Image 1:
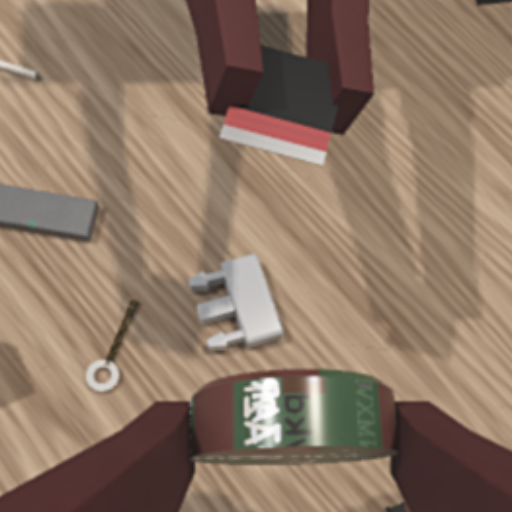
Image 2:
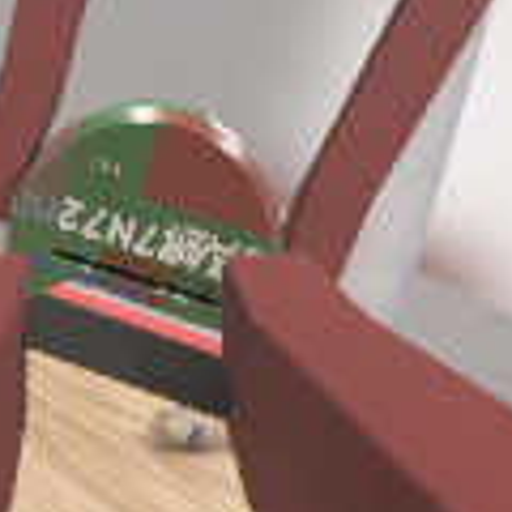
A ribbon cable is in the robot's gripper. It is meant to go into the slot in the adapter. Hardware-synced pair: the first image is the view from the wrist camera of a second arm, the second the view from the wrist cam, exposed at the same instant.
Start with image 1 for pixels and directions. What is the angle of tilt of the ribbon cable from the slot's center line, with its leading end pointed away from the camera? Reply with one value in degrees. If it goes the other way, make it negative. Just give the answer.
-1

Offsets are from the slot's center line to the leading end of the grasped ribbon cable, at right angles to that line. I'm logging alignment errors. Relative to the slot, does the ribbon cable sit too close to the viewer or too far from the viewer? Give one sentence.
It sits too close to the viewer.

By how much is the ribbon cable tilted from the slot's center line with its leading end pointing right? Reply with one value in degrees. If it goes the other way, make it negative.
-15

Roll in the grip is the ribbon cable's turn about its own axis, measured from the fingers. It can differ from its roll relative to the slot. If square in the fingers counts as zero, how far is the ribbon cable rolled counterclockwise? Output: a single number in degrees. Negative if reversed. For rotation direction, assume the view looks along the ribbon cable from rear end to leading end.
-16

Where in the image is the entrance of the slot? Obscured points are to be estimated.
(289, 394)

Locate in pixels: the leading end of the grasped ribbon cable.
(271, 151)

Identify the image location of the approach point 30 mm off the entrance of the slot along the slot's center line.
(285, 282)

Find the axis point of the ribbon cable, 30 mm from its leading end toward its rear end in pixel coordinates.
(297, 59)

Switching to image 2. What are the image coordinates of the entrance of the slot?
(134, 278)

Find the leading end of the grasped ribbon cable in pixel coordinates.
(172, 318)

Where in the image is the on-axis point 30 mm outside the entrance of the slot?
(127, 324)

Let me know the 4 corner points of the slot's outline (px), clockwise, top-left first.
(56, 248), (215, 299), (212, 308), (53, 257)

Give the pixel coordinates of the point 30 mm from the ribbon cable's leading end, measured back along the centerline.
(96, 367)

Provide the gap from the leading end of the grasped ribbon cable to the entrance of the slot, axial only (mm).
62.0 mm

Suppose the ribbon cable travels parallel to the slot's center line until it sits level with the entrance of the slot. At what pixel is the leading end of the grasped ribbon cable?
(173, 224)

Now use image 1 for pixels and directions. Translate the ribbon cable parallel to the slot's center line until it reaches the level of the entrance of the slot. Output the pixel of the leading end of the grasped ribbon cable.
(277, 385)
